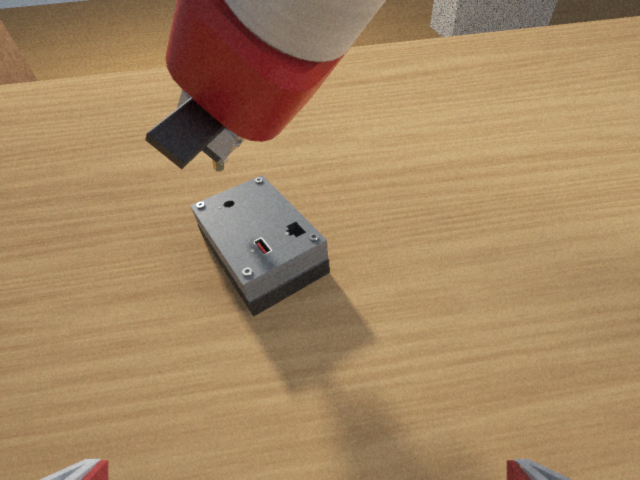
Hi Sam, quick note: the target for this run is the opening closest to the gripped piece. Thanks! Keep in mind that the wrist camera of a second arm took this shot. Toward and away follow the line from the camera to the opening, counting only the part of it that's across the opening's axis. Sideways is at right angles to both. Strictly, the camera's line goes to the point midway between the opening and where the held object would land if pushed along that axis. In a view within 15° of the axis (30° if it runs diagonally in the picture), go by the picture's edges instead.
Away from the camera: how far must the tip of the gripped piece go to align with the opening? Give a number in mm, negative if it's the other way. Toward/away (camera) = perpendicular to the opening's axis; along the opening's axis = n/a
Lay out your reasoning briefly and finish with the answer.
Bottom at (218, 167), opening at (229, 204)
Gap along the axis ≈ 26.4 mm
Pushed straight in, it lands at (229, 201)
Its miss has a component of 2.4 px further from the camera
Scale that way ≈ 0.95 px/mm
Offset = 2.4 / 0.95 = 2.5 mm
So: -2.5
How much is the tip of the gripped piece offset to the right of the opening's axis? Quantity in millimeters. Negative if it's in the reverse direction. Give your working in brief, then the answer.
Bottom at (218, 167), opening at (229, 204)
Gap along the axis ≈ 26.4 mm
Pushed straight in, it lands at (229, 201)
Its miss has a component of 0.9 px to the right
Scale that way ≈ 1.56 px/mm
Offset = 0.9 / 1.56 = 0.6 mm
So: +0.6
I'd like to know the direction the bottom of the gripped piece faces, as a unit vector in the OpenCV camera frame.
[-0.22, 0.49, 0.84]
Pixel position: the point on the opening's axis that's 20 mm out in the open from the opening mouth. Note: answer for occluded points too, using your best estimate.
(221, 179)
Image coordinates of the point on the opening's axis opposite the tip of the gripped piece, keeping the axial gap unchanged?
(218, 170)
